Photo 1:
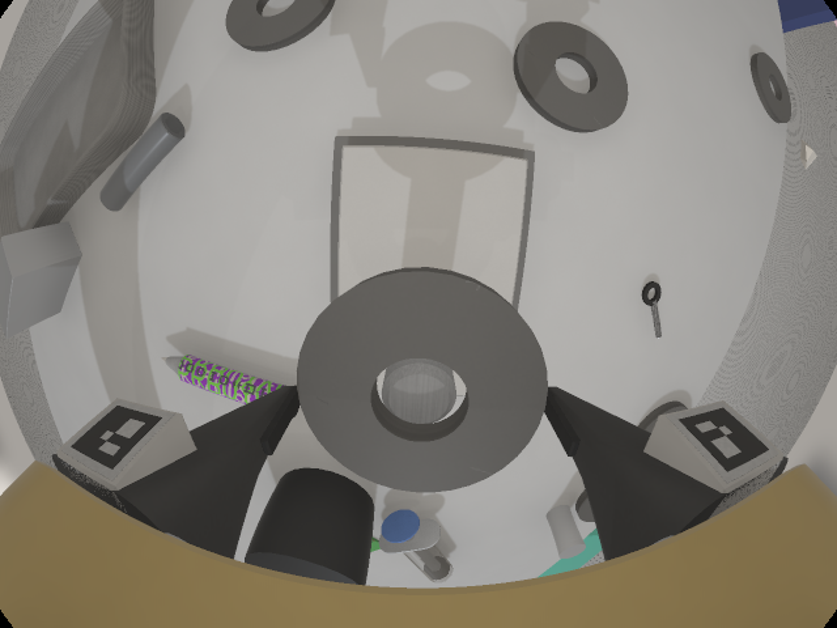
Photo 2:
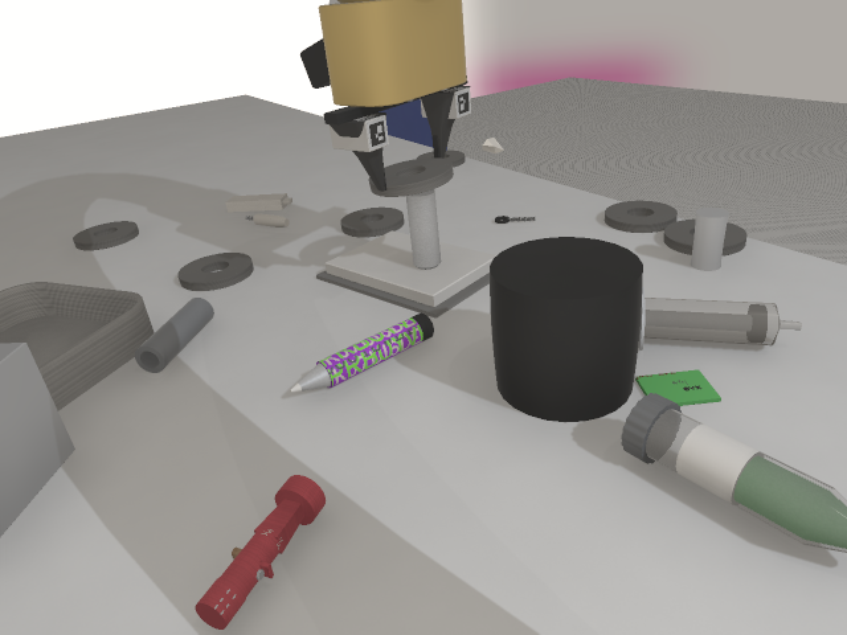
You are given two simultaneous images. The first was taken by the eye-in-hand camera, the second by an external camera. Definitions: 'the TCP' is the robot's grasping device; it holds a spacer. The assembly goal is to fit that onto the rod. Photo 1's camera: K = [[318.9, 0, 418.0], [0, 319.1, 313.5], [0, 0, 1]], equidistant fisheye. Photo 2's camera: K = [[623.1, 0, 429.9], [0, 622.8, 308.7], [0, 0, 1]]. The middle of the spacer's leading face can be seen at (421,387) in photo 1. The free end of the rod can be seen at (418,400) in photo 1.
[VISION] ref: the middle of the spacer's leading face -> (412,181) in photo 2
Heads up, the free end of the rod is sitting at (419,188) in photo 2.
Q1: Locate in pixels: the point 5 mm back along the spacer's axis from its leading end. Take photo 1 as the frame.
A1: (420,398)

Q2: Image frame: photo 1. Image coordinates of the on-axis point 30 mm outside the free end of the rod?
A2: (417,494)

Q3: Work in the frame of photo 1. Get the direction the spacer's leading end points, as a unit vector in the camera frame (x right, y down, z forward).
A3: [0.07, -0.26, 0.96]

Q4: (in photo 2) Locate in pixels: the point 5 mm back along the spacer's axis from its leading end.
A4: (410,174)

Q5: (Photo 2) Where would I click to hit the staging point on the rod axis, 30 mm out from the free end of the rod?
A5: (415,142)

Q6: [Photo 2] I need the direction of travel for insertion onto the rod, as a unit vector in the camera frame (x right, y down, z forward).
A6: [0.09, 0.88, 0.47]

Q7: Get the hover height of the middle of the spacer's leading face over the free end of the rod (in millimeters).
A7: 3.8

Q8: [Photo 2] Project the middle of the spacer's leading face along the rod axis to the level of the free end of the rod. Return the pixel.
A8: (412,187)

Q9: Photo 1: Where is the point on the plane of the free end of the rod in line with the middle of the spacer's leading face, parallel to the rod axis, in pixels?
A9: (421,378)

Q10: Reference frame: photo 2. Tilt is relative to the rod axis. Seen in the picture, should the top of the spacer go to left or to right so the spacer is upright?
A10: right

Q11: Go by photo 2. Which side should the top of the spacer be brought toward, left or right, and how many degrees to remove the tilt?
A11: Right, 5°

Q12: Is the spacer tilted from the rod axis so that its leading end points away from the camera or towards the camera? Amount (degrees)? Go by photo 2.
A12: 0 degrees

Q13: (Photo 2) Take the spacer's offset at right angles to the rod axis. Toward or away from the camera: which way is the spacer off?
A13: Away from the camera

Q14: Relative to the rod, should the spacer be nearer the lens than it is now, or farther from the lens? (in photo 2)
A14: Nearer

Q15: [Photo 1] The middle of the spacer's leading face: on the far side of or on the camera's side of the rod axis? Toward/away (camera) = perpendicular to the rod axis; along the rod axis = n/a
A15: camera's side
